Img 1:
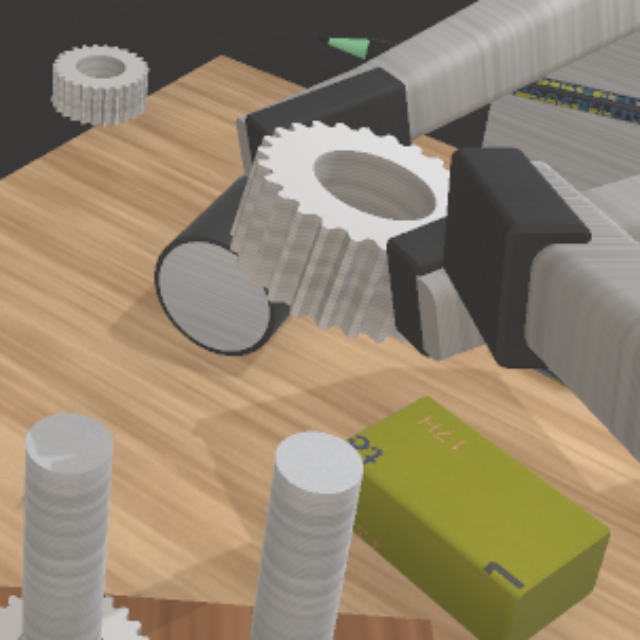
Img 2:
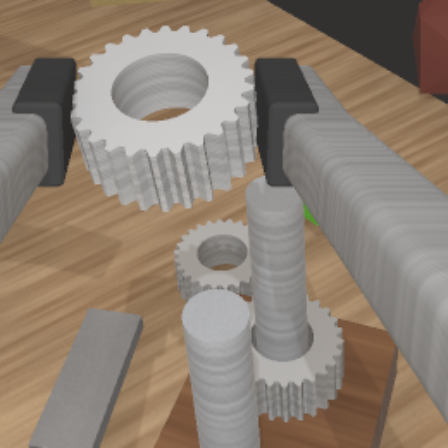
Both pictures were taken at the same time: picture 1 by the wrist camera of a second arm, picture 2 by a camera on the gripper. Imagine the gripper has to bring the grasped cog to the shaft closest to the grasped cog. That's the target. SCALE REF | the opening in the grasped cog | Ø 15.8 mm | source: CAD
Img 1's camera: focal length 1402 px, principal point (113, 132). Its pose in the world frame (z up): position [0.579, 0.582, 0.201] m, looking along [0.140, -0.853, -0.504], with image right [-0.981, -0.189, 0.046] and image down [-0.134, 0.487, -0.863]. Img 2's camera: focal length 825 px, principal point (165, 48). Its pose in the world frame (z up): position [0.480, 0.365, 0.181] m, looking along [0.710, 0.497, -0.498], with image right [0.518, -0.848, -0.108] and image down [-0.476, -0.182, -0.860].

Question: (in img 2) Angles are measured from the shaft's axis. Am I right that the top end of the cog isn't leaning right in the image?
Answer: Yes
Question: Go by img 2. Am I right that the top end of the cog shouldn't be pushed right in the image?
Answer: No
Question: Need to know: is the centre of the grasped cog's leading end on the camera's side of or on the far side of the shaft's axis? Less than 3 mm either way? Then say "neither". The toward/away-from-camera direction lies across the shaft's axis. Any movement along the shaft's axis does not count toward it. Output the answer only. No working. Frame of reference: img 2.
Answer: far side
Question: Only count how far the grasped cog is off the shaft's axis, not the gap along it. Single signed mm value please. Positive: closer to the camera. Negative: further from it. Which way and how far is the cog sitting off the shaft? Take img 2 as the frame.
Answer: -4
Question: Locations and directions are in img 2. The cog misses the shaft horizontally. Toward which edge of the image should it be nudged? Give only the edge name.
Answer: right
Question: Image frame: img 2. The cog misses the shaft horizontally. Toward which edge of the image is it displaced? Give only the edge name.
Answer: left
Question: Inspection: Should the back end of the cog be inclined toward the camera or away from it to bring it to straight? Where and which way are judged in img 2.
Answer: The back end should be inclined 10° away from the camera.
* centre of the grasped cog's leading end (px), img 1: (343, 268)
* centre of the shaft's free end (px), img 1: (319, 461)
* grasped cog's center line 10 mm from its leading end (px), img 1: (367, 203)
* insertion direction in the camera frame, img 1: [-0.05, 0.86, 0.50]
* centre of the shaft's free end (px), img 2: (215, 314)
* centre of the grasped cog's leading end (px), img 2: (171, 140)
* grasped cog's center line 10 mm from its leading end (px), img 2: (162, 98)
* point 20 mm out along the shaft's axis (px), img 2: (206, 235)
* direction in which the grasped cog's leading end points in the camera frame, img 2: [0.15, 0.75, 0.64]
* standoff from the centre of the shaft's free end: 38 mm
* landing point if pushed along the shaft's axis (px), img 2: (192, 300)
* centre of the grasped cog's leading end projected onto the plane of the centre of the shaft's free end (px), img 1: (308, 488)
